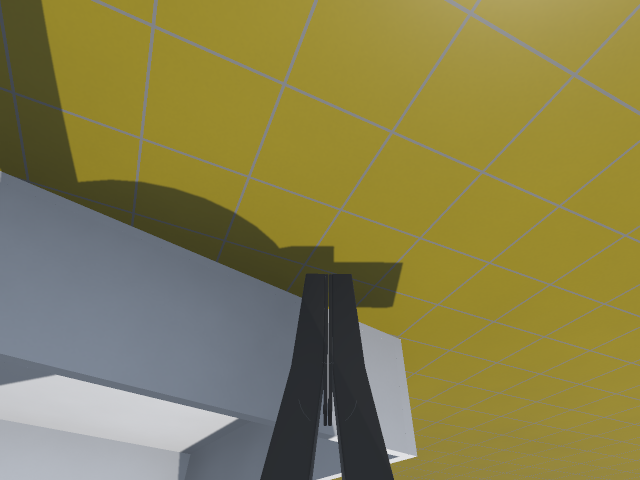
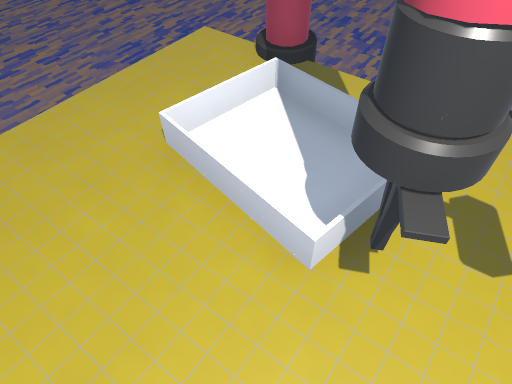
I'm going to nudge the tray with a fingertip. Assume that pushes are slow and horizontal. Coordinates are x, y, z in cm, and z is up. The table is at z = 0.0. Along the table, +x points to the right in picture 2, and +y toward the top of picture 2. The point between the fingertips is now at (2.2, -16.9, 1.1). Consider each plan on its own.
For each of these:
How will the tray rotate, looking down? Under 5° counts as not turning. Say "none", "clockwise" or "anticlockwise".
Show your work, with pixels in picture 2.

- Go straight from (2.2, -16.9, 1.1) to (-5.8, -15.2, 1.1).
Center of mass: (288, 147)
Path: (376, 243) to (278, 227)
Looking along the push, its line passes 10.2 cm left of the center of mass.
Pushing on the left turns it clockwise.
Answer: clockwise

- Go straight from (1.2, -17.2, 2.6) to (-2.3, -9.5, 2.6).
Center of mass: (288, 147)
Path: (369, 235) to (313, 167)
The line of the push goes through the center of mass.
That leaves almost no lever to turn it.
Answer: none

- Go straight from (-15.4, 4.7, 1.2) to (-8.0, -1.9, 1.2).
Center of mass: (288, 147)
Path: (193, 96) to (253, 129)
Looking along the push, its line passes 0.1 cm right of the center of mass.
That leaves almost no lever to turn it.
Answer: none

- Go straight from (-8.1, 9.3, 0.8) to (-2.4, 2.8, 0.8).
Center of mass: (288, 147)
Path: (253, 79) to (300, 107)
Looking along the push, its line passes 6.7 cm left of the center of mass.
Pushing on the left turns it clockwise.
Answer: clockwise

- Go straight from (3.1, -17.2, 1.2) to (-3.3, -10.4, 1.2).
Center of mass: (288, 147)
Path: (389, 246) to (302, 186)
Looking along the push, its line passes 3.0 cm left of the center of mass.
Pushing on the left turns it clockwise.
Answer: clockwise

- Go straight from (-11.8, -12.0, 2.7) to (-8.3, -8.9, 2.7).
Center of mass: (288, 147)
Path: (209, 188) to (249, 163)
Looking along the push, its line passes 0.2 cm right of the center of mass.
That leaves almost no lever to turn it.
Answer: none

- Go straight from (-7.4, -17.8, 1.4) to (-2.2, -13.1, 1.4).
Center of mass: (288, 147)
Path: (259, 252) to (318, 206)
Looking along the push, its line passes 7.5 cm right of the center of mass.
Pushing on the right turns it counterclockwise.
Answer: anticlockwise

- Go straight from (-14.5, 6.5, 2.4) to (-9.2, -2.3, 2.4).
Center of mass: (288, 147)
Path: (200, 80) to (241, 123)
Looking along the push, its line passes 2.8 cm right of the center of mass.
Pushing on the right turns it counterclockwise.
Answer: anticlockwise
